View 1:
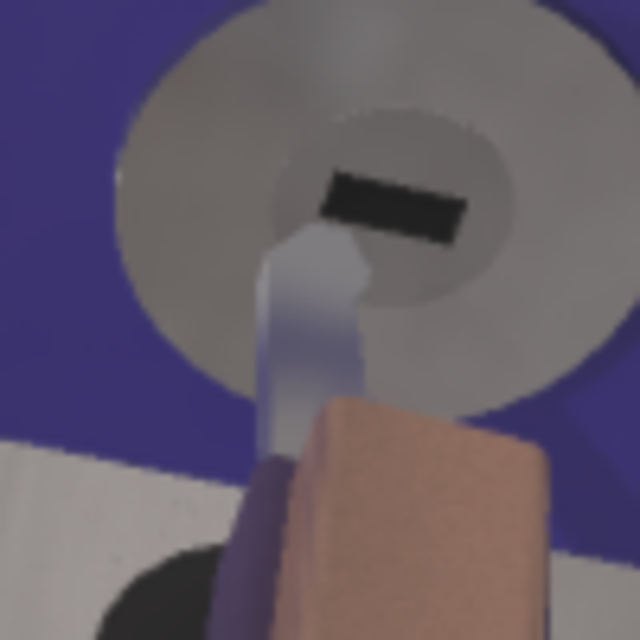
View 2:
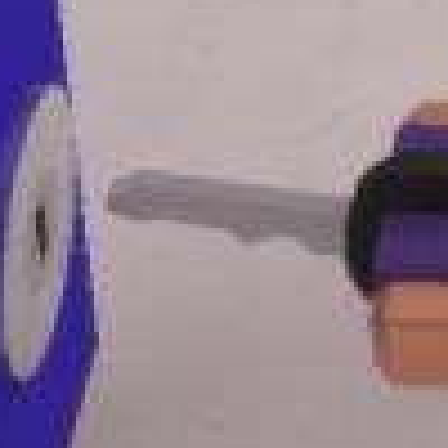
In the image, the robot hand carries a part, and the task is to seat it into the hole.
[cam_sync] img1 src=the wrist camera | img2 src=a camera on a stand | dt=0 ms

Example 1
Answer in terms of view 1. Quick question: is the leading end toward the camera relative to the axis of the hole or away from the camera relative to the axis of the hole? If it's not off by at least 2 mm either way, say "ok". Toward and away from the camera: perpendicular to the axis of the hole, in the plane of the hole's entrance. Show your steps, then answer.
View 1: leading end at x=323, y=244, hole at x=393, y=208
View 2: leading end at x=108, y=195, hole at x=41, y=231
Let g be the gap along the axis, d the offset away from view 1's camera, and s the offset to the right in view 1
s ≈ -3.5 mm
In view 1 it looks 1.6 mm out along the axis: 0.58 g + 0.81 d + 0.01 s = 1.6
In view 2 it looks 6.0 mm out along the axis: 0.98 g - 0.08 d + 0.2 s = 6.0
Solving: g = 6.6 mm, d = -2.7 mm
=> Toward
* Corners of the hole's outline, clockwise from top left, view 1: x=334, y=169, x=469, y=199, x=452, y=246, x=317, y=216
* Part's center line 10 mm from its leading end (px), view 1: x=329, y=379
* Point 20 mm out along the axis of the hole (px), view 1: x=402, y=464
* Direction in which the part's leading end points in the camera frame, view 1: [-0.11, -0.49, 0.86]
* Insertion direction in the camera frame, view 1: [-0.09, -0.45, 0.89]
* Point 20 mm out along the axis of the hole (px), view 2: x=247, y=249
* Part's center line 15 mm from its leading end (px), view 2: x=263, y=217
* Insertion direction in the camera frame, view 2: [-1.00, -0.08, 0.03]
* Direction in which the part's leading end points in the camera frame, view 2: [-0.99, -0.13, 0.04]
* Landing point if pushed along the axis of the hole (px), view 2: x=40, y=190
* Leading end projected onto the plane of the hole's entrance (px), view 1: x=322, y=165
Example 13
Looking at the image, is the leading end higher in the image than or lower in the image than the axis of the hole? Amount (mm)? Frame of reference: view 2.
3.9 mm higher
